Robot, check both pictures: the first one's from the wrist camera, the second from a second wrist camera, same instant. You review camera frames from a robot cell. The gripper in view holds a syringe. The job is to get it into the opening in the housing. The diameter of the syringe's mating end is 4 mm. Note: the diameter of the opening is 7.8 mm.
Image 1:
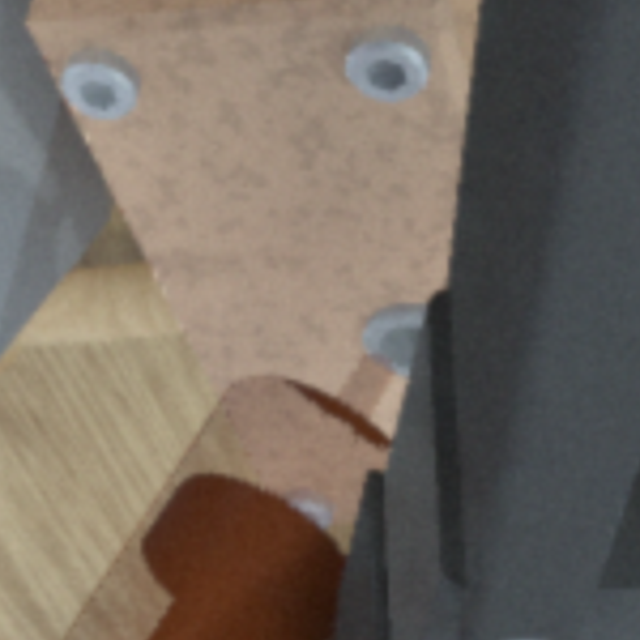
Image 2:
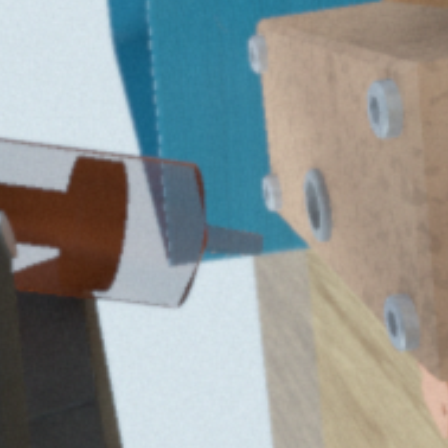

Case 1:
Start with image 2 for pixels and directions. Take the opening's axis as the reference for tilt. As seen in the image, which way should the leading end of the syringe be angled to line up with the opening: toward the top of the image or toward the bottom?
top

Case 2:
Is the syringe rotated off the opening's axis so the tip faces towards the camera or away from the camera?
Away

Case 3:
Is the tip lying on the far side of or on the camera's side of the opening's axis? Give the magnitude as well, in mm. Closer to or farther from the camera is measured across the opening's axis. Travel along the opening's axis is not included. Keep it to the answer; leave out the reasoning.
Camera's side, 12 mm

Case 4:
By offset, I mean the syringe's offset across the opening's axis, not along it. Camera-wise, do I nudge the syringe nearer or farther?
farther
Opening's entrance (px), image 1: (418, 349)
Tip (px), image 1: (380, 363)
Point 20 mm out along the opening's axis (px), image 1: (379, 523)
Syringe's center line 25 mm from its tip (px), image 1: (244, 575)
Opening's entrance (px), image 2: (312, 205)
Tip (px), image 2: (259, 245)
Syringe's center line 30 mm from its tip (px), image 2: (52, 218)
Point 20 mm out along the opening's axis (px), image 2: (182, 223)
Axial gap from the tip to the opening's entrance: 11 mm
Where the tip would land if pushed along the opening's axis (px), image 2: (337, 235)
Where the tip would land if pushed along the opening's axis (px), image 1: (402, 265)
